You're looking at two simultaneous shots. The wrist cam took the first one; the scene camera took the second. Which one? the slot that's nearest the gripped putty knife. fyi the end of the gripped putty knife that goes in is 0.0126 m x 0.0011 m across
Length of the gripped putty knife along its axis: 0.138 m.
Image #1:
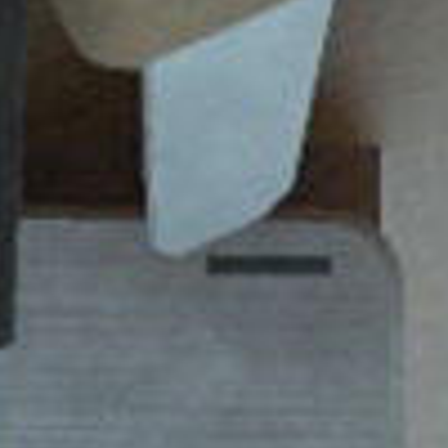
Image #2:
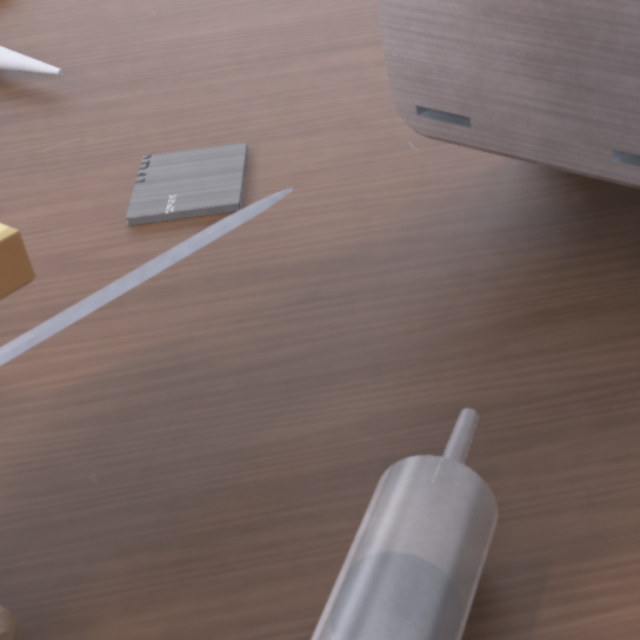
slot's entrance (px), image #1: (267, 265)
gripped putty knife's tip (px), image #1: (218, 233)
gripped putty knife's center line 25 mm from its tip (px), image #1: (225, 159)
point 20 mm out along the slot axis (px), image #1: (268, 229)
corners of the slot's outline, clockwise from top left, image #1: (205, 254), (330, 255), (330, 275), (205, 274)
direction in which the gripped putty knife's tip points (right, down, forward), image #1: [-0.06, 0.37, 0.93]
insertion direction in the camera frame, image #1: [-0.03, 0.34, 0.94]
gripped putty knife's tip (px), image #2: (279, 193)
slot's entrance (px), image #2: (443, 116)
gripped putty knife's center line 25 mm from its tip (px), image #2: (161, 262)
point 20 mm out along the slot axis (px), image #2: (373, 157)
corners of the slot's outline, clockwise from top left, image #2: (415, 105), (470, 117), (471, 128), (417, 115)
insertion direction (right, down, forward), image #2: [0.60, -0.48, 0.64]
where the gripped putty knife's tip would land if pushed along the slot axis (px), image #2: (457, 92)
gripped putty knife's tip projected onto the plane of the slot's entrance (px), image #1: (226, 316)
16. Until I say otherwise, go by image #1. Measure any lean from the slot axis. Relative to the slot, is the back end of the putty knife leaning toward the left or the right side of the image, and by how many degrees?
Toward the right side, 2 degrees
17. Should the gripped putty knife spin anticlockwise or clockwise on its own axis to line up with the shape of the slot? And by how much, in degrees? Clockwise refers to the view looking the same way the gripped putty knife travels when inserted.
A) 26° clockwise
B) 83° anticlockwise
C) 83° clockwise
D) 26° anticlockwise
A
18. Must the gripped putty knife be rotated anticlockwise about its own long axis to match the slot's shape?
no
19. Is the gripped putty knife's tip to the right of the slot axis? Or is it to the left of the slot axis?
left
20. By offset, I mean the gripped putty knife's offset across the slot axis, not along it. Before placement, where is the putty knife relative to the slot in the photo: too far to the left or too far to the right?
It's too far to the left.
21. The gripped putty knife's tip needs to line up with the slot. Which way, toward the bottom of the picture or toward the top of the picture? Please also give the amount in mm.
6 mm up
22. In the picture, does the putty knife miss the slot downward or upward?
It misses downward in the picture.
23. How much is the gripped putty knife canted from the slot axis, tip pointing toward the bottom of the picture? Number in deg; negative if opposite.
2
